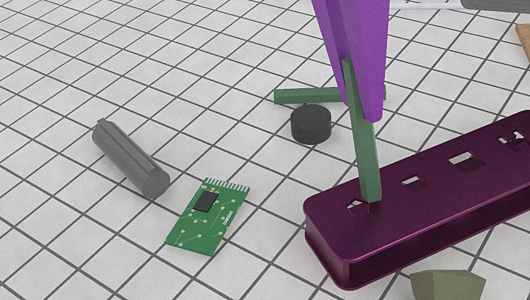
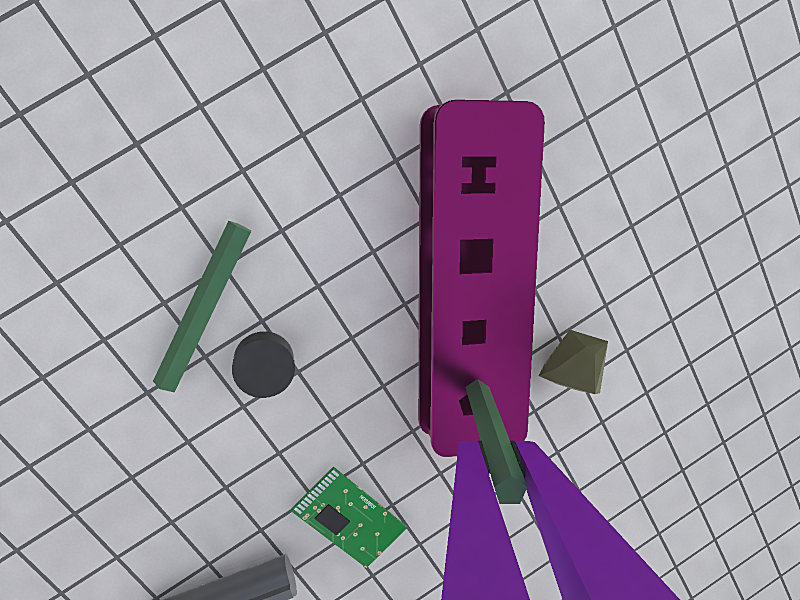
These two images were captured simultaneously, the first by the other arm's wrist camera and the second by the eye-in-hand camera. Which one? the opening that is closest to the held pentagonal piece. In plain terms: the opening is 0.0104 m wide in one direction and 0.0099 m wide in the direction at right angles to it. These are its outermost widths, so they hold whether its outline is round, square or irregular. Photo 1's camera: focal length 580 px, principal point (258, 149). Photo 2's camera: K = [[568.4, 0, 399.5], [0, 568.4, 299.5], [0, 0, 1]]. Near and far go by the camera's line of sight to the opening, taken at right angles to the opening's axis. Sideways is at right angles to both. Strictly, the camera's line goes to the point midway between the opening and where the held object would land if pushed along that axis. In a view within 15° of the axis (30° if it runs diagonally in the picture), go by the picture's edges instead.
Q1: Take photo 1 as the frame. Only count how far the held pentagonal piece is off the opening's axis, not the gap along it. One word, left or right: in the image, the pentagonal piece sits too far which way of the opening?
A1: right

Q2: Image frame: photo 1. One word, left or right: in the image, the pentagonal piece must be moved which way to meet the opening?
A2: left

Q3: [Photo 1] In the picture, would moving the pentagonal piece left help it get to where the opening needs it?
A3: Yes

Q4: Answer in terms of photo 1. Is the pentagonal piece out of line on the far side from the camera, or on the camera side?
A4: On the far side from the camera, 3 mm.

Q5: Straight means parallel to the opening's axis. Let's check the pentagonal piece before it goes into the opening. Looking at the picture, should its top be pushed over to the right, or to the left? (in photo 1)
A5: Right

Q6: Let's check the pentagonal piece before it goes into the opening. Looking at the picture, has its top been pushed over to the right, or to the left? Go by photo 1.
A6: Left

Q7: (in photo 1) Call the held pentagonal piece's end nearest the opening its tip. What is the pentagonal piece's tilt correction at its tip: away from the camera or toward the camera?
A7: The tip needs 10° away from the camera.

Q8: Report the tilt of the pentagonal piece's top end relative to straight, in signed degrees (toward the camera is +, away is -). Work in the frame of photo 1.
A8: -10°
